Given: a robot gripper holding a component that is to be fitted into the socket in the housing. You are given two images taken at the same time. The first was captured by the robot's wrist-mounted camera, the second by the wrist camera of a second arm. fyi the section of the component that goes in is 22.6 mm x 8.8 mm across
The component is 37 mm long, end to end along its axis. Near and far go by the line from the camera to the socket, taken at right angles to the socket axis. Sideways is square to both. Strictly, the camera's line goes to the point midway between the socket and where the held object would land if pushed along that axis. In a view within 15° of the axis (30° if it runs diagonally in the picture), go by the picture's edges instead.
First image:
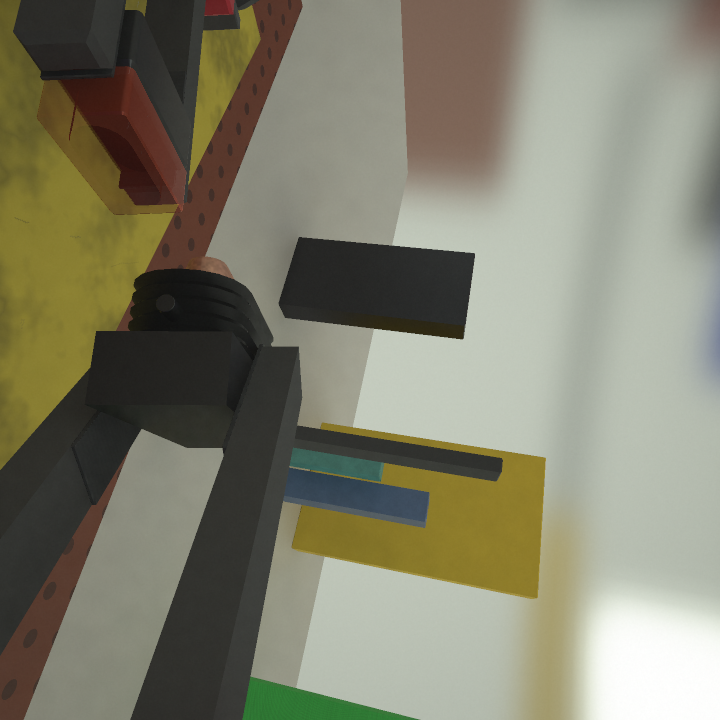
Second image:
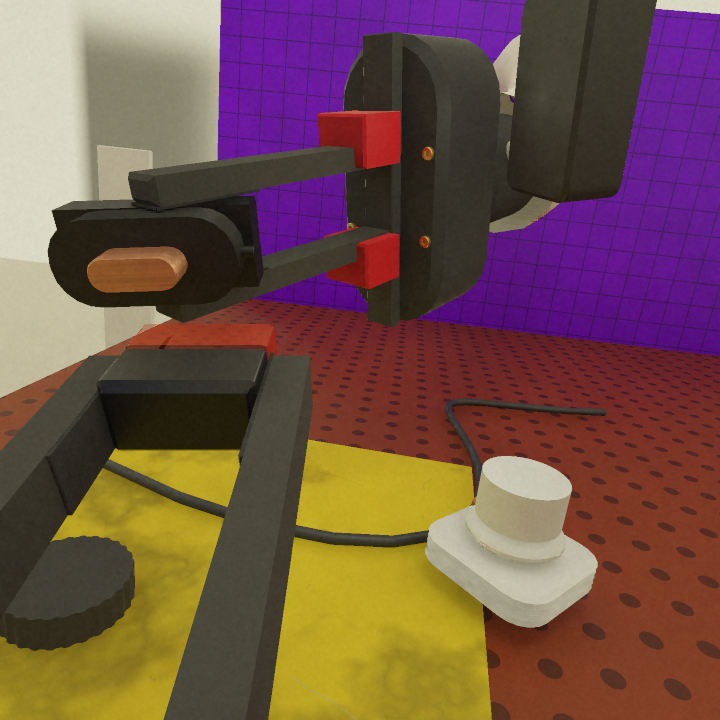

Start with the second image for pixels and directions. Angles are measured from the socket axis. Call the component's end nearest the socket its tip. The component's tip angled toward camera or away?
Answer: toward
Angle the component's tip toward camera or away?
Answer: away
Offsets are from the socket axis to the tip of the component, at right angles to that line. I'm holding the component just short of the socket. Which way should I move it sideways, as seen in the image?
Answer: Right.
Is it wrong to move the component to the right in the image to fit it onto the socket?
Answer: No
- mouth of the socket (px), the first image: (118, 171)
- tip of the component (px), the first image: (216, 278)
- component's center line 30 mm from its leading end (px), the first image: (204, 401)
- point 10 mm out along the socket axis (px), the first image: (112, 212)
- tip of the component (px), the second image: (131, 275)
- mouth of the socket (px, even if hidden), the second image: (213, 355)
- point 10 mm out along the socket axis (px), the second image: (223, 336)
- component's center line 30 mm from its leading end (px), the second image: (165, 244)
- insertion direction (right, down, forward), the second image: [0.00, 0.49, -0.87]
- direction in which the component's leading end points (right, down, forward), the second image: [0.04, 0.46, -0.88]
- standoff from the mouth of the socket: 14 mm
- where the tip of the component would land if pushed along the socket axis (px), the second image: (108, 296)
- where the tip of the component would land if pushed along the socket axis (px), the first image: (219, 227)
